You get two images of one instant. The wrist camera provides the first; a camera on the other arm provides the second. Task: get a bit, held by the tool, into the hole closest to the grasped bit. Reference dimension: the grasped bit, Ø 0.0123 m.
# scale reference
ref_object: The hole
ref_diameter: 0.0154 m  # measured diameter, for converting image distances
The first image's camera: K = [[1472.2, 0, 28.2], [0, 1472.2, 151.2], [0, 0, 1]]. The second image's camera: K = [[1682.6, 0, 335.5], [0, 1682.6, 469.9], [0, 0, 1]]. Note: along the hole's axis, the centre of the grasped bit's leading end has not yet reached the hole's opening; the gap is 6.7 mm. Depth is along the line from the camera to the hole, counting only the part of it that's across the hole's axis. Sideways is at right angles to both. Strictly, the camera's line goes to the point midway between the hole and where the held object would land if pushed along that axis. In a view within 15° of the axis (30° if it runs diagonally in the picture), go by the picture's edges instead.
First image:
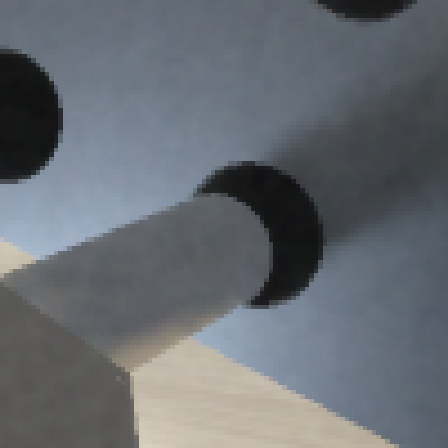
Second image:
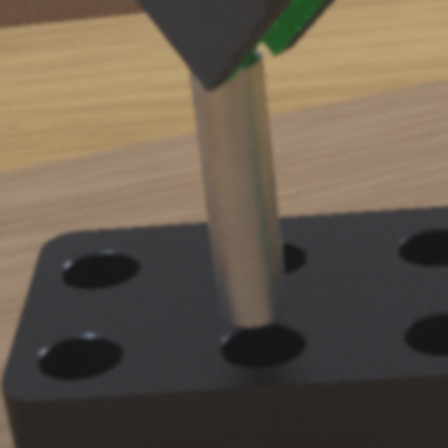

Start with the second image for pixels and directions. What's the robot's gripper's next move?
It's lined up and straight, so slide it straight in.
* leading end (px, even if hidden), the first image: (220, 249)
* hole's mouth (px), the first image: (251, 235)
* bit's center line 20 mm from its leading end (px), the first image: (139, 290)
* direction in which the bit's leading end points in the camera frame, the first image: [0.49, -0.13, 0.86]
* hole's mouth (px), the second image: (262, 345)
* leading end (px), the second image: (254, 314)
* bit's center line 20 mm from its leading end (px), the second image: (243, 213)
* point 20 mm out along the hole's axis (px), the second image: (251, 246)
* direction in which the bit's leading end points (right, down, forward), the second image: [0.07, 0.82, 0.57]
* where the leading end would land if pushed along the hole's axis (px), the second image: (258, 347)
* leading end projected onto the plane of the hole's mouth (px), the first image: (243, 237)
